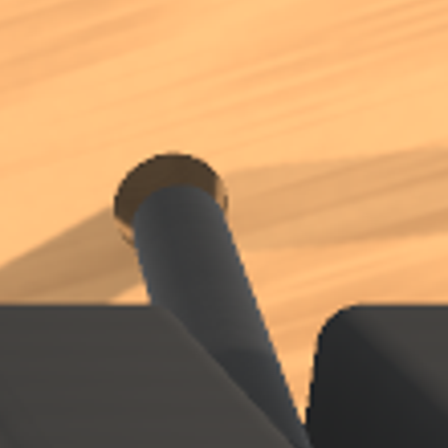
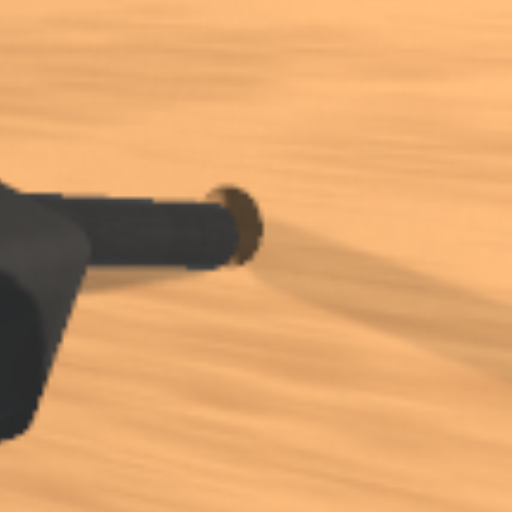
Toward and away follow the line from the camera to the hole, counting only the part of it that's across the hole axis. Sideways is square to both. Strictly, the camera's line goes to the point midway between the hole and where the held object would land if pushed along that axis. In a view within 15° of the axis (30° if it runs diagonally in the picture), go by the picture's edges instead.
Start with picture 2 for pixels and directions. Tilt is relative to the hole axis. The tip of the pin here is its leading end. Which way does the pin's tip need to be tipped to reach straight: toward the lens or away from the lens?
Away from the lens, by 3°.
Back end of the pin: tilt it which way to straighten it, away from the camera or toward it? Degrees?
Toward the camera, 3°
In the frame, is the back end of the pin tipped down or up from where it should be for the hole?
up
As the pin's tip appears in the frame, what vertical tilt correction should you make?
Tip tilted up
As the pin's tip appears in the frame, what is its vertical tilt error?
Tip tilted down
